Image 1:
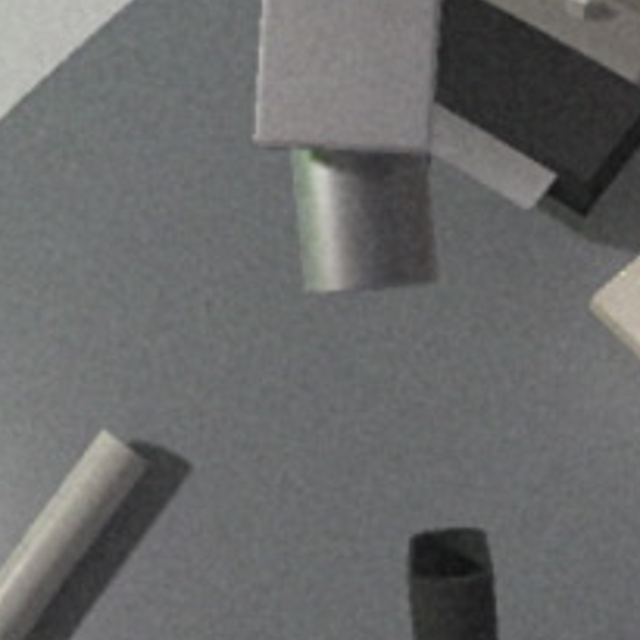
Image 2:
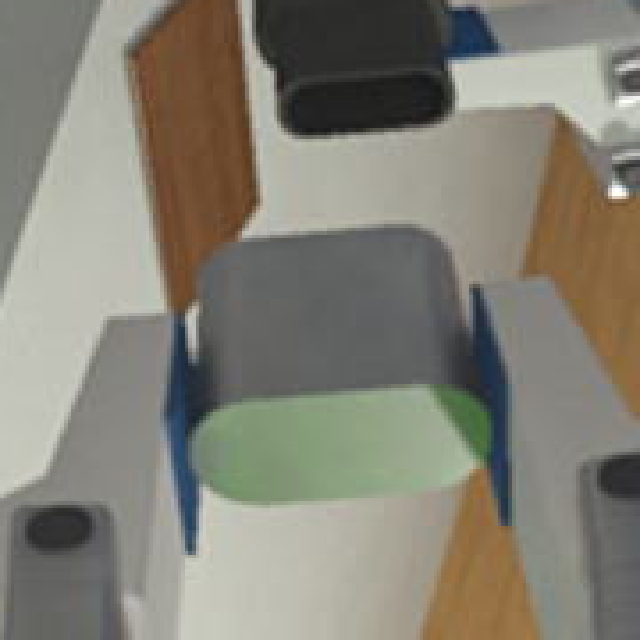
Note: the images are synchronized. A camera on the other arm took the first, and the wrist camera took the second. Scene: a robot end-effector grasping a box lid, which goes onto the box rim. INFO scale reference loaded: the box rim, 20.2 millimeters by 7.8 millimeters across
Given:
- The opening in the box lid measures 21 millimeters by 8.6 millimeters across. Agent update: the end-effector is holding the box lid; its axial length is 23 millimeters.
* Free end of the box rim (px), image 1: [448, 552]
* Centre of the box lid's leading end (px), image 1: [375, 287]
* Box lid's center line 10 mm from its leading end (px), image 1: [365, 185]
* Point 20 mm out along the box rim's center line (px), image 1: [430, 342]
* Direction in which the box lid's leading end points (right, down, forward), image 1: [0.09, 0.97, 0.22]
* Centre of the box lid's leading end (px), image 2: [326, 280]
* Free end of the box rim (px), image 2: [366, 103]
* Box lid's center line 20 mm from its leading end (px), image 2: [338, 421]
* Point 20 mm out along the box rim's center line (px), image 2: [383, 202]
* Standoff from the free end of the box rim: 25.4 mm
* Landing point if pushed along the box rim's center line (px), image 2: [314, 146]
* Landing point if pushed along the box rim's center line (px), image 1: [399, 541]

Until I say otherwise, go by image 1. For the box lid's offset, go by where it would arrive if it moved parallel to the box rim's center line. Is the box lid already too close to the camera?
No

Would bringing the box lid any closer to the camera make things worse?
No
